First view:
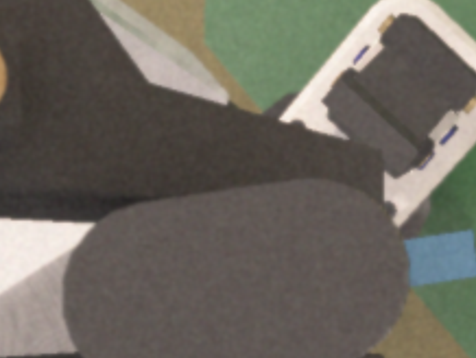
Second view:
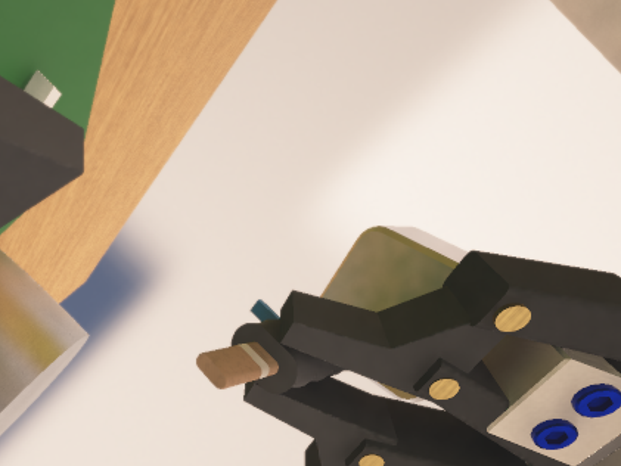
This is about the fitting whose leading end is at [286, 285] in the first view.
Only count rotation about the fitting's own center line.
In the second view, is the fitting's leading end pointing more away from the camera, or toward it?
toward
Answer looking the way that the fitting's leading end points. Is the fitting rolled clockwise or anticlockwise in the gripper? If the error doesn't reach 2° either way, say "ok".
anticlockwise
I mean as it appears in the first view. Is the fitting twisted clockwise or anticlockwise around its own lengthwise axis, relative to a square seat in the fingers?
anticlockwise
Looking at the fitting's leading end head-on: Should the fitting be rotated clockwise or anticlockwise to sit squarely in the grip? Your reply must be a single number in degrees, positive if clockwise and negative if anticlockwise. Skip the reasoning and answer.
-9
